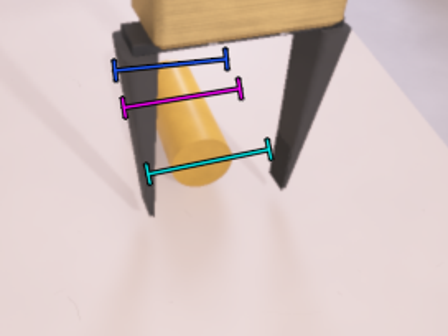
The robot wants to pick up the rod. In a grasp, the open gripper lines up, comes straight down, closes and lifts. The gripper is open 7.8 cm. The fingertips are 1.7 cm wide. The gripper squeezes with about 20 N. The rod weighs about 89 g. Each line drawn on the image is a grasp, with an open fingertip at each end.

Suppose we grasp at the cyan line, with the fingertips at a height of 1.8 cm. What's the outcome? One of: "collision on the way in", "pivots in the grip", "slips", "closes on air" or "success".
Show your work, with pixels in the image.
Open fingertips: [148, 174] and [269, 149]
Way in: clear.
The fingers overlap it by 1.9 cm from their tips.
Width at the pads: 3.7 cm
Once gripped, the pads press on it head-on.
Weight: about 89 g
Center of mass: [183, 119], 4.2 cm horizontally from the middle of where it's gripped
The pads can hold that.
Answer: success
